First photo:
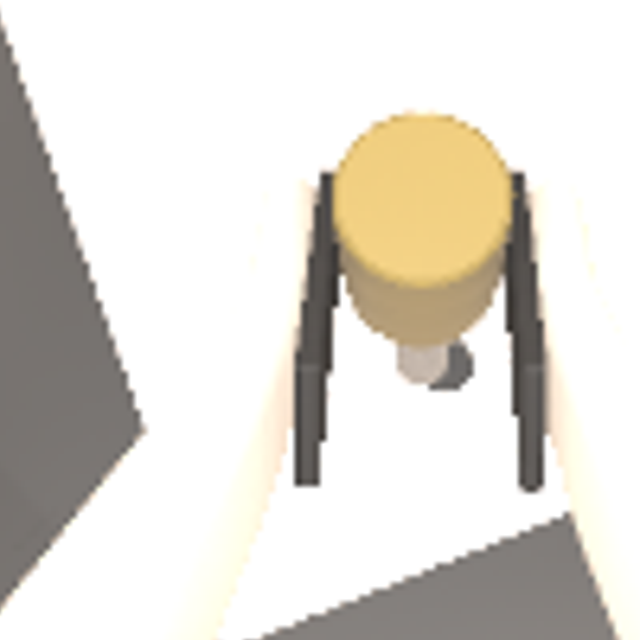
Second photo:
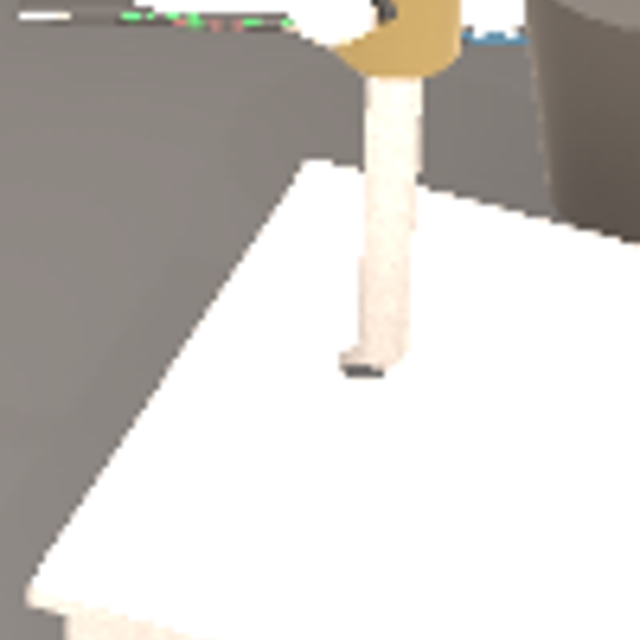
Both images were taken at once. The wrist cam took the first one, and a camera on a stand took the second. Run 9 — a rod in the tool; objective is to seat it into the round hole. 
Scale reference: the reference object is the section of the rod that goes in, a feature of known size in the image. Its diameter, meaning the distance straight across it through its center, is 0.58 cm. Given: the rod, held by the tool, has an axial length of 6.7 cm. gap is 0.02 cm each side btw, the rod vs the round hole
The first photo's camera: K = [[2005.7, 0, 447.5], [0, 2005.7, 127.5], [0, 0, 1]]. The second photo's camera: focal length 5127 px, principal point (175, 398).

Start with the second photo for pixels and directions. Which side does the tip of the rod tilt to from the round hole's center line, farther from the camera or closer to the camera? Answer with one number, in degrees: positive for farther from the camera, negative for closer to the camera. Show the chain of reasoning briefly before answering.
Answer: If it were straight, the rod would be seen about 50° from end-on
It's seen about 50° from end-on
Its upper end leans 50 - 50 = 0°
So: 0
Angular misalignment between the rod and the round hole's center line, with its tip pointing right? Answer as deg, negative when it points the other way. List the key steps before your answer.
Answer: Tip at (381, 353)
30 mm back along its center line: (392, 137)
If it were straight, that would be at (392, 137)
The difference has a component of 0.0 px right
At about 9.41 px/mm, that's 0.0 / 9.41 = 0.0 mm
Its upper end leans asin(0.0 / 30) = 0° that way
So: 0
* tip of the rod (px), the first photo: (421, 360)
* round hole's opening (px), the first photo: (445, 363)
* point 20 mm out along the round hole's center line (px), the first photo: (448, 326)
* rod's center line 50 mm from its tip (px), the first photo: (422, 249)
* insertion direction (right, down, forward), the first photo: [-0.01, 0.29, 0.96]
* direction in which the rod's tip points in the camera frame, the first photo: [-0.01, 0.29, 0.96]
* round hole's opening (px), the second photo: (363, 363)
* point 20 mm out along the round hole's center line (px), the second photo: (369, 220)
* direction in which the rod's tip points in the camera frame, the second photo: [-0.01, 0.76, 0.65]
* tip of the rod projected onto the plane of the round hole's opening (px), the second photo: (381, 354)
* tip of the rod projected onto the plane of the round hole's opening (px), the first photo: (421, 360)
